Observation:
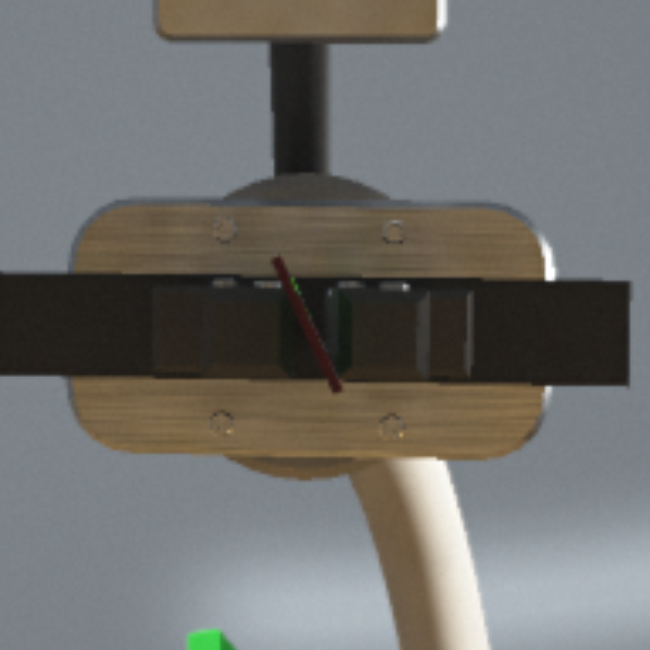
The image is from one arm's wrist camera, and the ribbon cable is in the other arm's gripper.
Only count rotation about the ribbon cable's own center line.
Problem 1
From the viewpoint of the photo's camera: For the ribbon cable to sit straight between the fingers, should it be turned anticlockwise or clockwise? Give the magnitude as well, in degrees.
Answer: Clockwise, 26 degrees
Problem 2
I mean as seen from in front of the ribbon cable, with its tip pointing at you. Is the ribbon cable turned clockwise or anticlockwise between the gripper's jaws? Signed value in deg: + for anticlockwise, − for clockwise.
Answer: 26
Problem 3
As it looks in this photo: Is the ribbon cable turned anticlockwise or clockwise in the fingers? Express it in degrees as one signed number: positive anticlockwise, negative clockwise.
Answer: 26
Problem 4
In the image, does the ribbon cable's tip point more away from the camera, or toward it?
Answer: Toward
